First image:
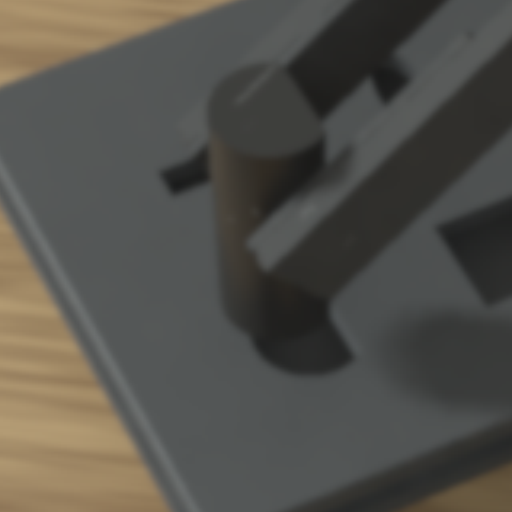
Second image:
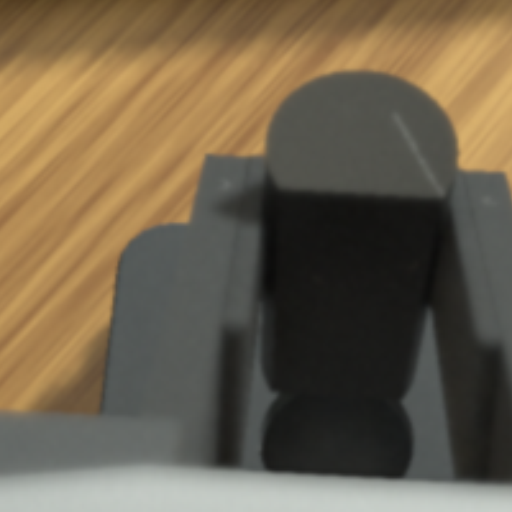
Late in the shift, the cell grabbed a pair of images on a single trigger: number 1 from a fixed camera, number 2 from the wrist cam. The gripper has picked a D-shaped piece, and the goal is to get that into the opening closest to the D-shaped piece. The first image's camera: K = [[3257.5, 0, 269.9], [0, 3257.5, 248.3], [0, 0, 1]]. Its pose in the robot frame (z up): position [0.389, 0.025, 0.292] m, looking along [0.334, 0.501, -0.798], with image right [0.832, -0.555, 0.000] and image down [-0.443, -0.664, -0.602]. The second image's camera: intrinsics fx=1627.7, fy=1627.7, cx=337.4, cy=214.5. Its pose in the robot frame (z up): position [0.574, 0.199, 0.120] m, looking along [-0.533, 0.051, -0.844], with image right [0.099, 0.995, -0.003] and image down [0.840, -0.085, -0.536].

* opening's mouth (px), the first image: (308, 327)
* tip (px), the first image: (278, 293)
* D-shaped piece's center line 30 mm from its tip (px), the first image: (270, 116)
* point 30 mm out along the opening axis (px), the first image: (311, 165)
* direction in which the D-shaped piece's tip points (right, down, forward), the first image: [0.03, 0.64, 0.77]
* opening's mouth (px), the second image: (336, 440)
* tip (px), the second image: (338, 356)
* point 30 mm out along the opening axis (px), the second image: (335, 268)
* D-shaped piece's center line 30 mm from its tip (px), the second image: (361, 156)
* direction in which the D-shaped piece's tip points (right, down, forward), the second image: [-0.05, 0.54, 0.84]
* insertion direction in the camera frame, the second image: [0.00, 0.54, 0.84]
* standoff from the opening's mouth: 9 mm
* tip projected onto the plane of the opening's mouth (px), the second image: (338, 401)
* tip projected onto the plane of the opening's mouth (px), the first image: (278, 338)
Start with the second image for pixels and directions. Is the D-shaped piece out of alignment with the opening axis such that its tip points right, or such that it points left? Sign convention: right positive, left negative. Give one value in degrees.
-3.1
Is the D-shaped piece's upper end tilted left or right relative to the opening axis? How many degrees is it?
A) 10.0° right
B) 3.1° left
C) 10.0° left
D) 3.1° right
D
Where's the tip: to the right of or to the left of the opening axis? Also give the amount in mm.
0 mm
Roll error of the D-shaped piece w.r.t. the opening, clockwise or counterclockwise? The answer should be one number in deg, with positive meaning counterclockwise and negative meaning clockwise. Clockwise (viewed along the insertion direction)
-0.4
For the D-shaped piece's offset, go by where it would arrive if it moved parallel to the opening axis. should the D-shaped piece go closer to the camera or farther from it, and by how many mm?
closer to the camera, 4 mm
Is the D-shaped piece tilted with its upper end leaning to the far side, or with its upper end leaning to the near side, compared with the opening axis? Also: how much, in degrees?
far side, 0.3°
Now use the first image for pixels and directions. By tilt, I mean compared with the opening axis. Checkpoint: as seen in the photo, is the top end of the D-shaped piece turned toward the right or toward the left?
left
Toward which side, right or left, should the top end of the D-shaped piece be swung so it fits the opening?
right
